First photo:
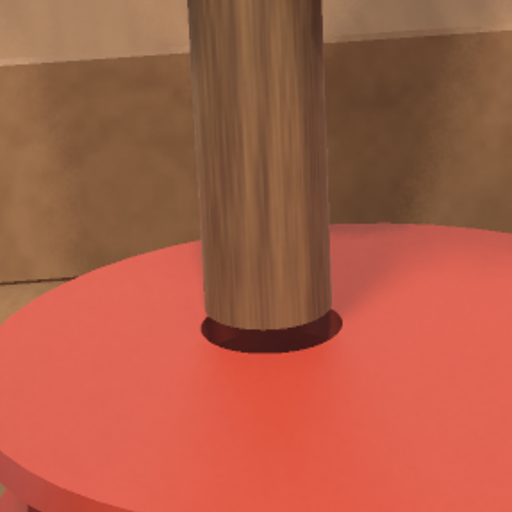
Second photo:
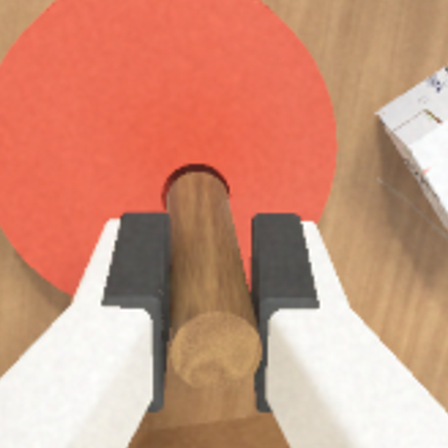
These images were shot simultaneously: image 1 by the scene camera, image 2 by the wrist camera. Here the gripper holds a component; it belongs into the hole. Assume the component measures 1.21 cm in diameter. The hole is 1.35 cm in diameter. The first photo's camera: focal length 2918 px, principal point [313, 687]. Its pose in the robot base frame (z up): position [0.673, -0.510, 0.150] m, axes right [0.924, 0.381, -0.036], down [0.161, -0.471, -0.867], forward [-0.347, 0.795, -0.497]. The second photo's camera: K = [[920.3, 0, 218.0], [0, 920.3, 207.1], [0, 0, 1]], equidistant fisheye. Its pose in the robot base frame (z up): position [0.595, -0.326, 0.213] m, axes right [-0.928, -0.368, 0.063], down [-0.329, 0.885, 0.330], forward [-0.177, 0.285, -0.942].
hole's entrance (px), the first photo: [271, 325]
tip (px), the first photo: [268, 304]
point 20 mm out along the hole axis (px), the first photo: [262, 121]
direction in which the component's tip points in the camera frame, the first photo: [0.03, 0.87, 0.50]
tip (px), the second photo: [197, 201]
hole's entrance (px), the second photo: [195, 196]
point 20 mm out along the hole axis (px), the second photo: [200, 232]
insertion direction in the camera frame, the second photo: [-0.06, -0.33, 0.94]
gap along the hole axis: 1.9 mm
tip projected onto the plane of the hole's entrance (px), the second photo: [197, 198]
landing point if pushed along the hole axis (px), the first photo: [269, 323]

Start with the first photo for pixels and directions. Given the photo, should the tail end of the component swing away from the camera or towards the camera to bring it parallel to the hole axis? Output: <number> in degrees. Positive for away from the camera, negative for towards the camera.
0

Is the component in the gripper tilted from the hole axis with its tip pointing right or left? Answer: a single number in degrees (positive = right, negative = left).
0

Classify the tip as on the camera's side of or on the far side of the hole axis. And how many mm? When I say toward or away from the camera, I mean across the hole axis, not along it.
far side, 0.5 mm
